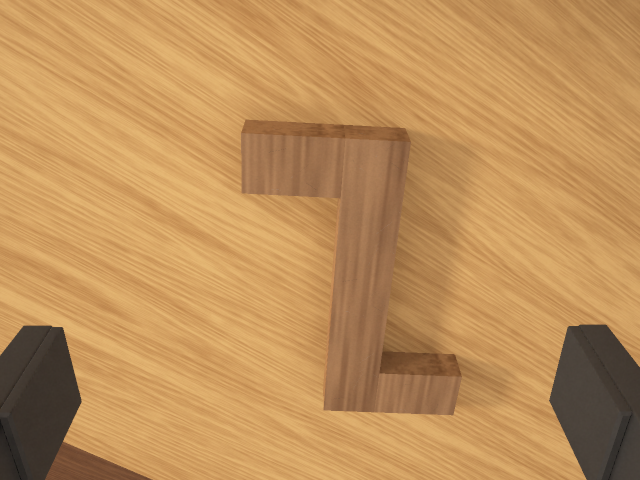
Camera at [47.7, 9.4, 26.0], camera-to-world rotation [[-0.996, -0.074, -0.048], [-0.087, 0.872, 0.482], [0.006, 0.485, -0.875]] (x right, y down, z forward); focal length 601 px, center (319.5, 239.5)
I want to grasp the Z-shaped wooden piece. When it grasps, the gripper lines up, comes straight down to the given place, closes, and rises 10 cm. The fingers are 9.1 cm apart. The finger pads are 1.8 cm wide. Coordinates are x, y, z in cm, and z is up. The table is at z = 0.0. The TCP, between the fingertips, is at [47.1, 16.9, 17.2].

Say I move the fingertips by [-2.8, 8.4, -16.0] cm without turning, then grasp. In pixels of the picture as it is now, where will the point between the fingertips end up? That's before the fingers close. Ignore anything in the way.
[358, 282]

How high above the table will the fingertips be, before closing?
1.2 cm

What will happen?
It's held firmly, and lifts cleanly.

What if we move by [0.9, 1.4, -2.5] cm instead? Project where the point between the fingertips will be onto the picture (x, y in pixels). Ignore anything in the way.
[272, 337]

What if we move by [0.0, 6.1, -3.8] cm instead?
[297, 439]
